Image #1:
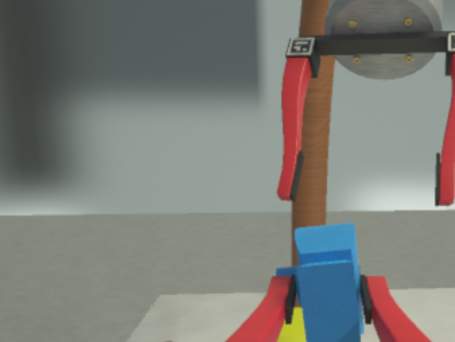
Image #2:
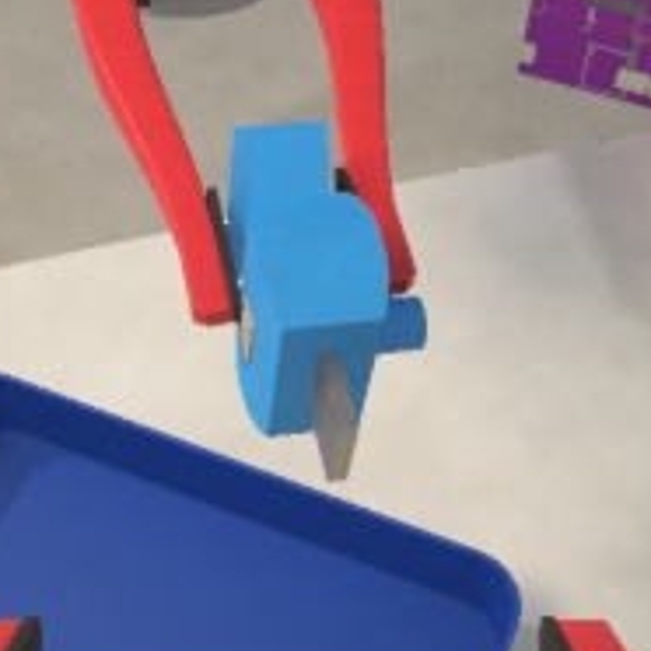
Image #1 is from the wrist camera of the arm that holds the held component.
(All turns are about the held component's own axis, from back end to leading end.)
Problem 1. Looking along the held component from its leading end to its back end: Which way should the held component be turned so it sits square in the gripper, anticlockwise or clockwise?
Anticlockwise
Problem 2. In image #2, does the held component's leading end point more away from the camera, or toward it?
Toward
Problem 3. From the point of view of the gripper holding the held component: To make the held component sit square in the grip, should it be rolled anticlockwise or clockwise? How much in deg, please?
6° clockwise
